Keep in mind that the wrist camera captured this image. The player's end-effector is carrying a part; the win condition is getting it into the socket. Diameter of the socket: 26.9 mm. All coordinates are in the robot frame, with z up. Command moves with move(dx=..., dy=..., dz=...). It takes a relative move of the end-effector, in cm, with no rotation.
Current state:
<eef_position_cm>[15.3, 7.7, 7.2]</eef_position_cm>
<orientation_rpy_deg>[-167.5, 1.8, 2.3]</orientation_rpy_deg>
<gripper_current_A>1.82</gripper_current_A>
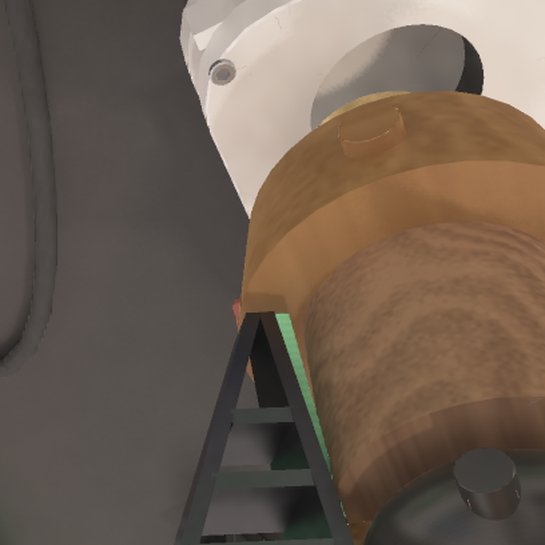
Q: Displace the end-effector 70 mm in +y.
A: move(dx=0.0, dy=7.0, dz=0.0)
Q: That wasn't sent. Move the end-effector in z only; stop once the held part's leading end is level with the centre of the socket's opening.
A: move(dx=0.0, dy=0.0, dz=-0.8)
